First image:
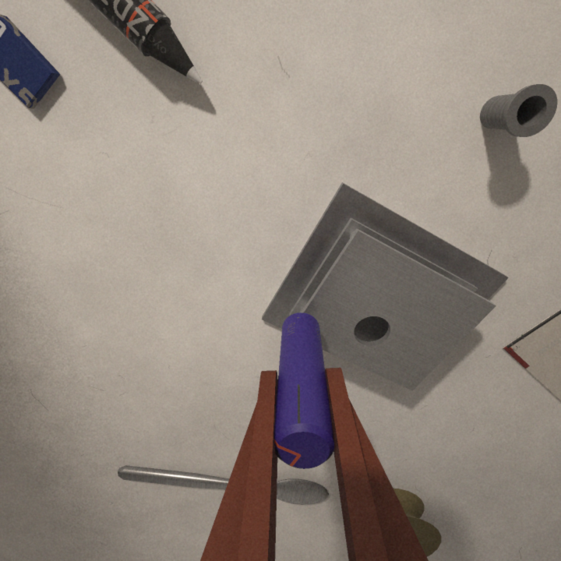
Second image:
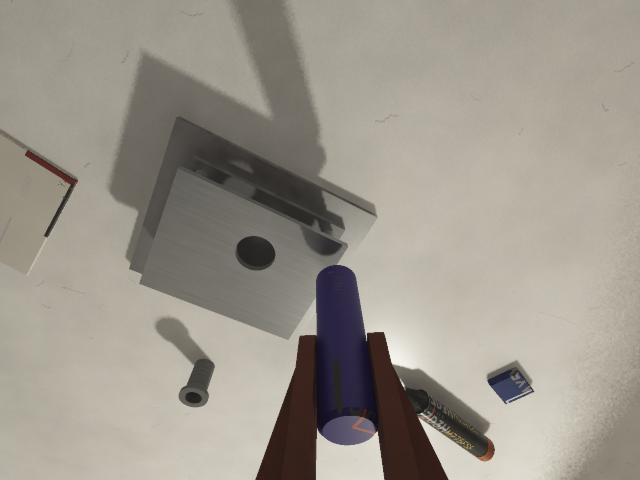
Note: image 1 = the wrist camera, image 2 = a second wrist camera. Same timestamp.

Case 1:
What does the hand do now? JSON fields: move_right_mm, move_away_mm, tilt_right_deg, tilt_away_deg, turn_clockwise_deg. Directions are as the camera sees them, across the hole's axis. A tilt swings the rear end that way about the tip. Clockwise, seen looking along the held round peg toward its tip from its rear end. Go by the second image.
{"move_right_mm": -32.0, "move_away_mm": -2.7, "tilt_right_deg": -1, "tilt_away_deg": -4, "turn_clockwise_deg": 0}
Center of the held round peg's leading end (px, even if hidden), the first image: [300, 327]
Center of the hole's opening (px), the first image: [372, 331]
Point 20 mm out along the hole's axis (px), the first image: [383, 362]
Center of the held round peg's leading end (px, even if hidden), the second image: [336, 279]
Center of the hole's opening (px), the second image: [255, 253]
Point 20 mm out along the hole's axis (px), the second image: [245, 283]
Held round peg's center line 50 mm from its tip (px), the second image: [346, 400]
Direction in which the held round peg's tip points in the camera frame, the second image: [-0.01, -0.53, 0.85]
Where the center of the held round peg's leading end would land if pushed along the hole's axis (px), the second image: [335, 267]
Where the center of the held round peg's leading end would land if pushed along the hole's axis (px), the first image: [300, 316]
